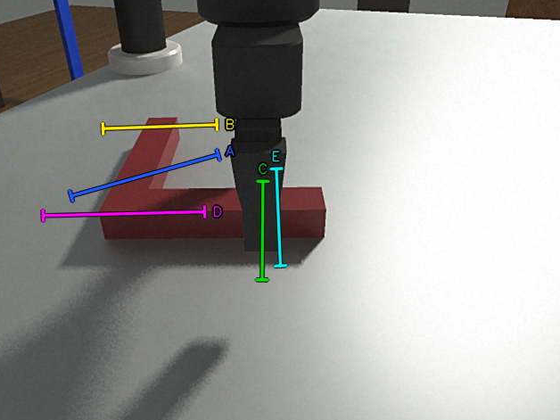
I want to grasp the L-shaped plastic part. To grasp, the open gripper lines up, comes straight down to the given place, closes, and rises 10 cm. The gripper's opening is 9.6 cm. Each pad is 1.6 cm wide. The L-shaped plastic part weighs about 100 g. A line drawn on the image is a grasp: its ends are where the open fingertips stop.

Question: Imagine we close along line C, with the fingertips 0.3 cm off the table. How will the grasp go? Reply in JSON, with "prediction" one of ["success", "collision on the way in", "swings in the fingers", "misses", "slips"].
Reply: {"prediction": "success"}
